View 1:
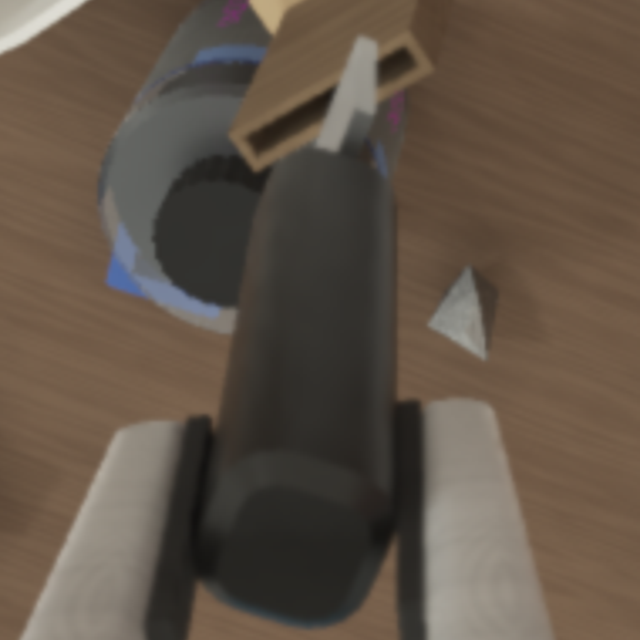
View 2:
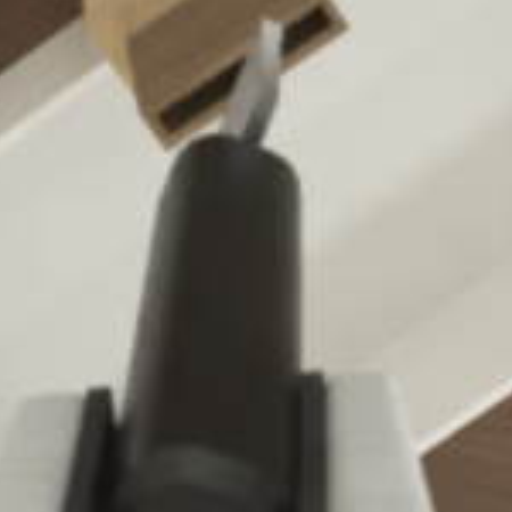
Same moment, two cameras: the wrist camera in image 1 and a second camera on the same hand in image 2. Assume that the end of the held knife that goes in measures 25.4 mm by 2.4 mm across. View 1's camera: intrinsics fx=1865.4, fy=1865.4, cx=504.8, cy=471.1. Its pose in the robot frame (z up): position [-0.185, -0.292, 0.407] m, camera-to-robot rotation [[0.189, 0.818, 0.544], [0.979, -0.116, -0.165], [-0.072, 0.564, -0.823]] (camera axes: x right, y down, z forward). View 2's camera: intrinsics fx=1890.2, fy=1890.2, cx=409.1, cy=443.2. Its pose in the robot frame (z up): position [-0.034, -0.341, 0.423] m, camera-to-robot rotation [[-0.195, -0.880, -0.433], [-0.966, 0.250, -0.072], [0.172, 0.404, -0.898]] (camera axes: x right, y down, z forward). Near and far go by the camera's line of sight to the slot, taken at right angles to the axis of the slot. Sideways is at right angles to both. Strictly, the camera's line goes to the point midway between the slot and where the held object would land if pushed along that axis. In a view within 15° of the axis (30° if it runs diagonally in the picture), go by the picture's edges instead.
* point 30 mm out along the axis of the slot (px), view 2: (268, 128)
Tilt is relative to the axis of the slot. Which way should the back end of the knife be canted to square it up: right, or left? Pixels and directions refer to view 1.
It should be canted left.
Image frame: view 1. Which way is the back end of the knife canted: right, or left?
It's canted right.
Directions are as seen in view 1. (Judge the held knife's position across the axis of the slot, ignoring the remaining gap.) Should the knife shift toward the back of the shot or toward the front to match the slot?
Toward the back
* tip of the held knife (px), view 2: (237, 92)
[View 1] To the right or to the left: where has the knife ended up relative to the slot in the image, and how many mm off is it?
To the right, 0.8 mm
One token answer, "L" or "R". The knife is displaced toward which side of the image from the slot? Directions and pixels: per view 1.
R
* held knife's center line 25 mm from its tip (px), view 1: (327, 177)
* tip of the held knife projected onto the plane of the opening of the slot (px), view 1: (340, 92)
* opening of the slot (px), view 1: (329, 102)
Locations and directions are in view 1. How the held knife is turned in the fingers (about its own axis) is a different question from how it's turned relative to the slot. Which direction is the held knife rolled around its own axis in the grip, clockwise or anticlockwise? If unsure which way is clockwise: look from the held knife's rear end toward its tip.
clockwise
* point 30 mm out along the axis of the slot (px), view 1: (292, 202)
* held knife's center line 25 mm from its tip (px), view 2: (231, 162)
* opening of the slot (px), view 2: (244, 71)
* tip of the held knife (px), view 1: (334, 109)
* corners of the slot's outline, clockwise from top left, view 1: (244, 138), (404, 45), (418, 66), (257, 157)
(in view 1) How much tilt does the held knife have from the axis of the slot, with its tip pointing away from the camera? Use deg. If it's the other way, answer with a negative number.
+7
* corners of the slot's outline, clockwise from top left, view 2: (155, 116), (320, 4), (334, 25), (169, 136)
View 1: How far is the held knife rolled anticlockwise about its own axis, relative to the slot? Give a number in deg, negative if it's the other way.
+35
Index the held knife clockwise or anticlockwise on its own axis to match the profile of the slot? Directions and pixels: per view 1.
clockwise
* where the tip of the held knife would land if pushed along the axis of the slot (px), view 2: (233, 82)
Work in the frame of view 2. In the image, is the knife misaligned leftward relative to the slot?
Yes
